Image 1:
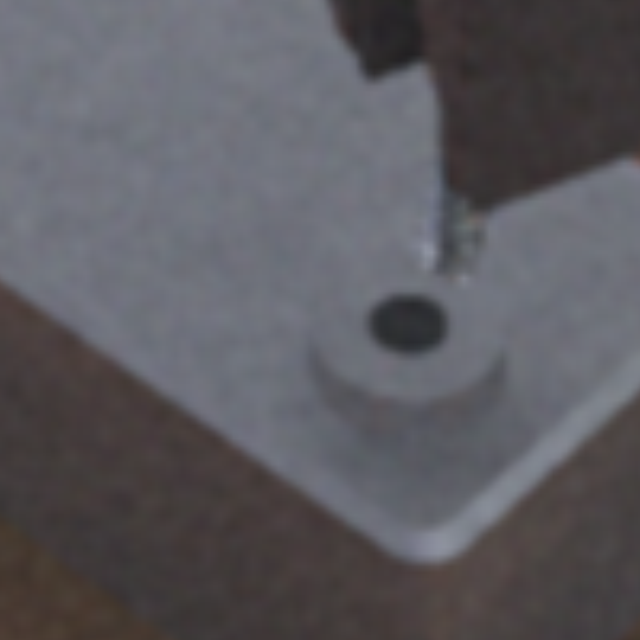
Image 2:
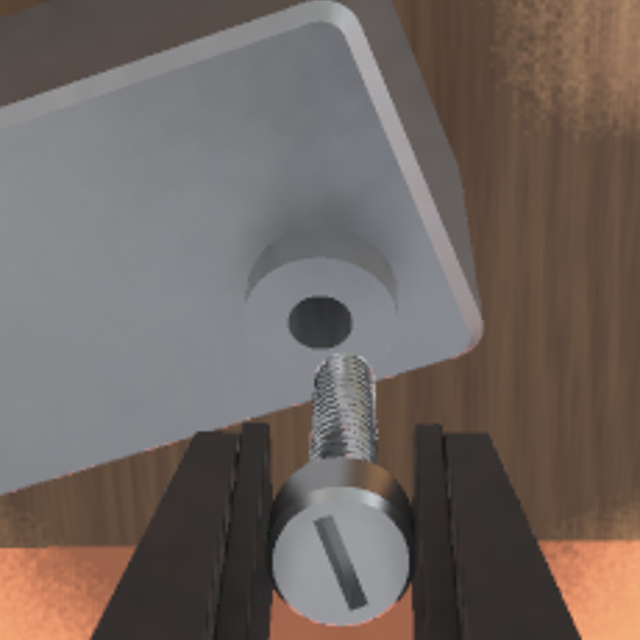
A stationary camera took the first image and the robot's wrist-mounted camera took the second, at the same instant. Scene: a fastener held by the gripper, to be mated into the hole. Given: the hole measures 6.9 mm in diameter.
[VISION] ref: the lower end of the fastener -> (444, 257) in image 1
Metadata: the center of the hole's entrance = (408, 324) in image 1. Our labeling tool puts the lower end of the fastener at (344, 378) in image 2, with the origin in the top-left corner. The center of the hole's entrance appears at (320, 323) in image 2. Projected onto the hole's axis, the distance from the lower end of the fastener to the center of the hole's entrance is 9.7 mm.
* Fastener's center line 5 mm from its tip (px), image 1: (456, 212)
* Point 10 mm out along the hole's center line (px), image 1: (410, 240)
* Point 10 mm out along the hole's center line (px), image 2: (316, 395)
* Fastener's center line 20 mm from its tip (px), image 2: (341, 525)
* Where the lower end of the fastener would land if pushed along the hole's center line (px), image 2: (346, 309)
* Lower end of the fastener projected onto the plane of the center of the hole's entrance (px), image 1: (442, 339)
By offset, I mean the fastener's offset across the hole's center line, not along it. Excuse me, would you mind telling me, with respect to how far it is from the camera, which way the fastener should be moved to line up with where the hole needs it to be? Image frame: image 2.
Farther from the camera
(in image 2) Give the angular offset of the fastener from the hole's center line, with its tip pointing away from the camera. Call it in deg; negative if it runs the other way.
12
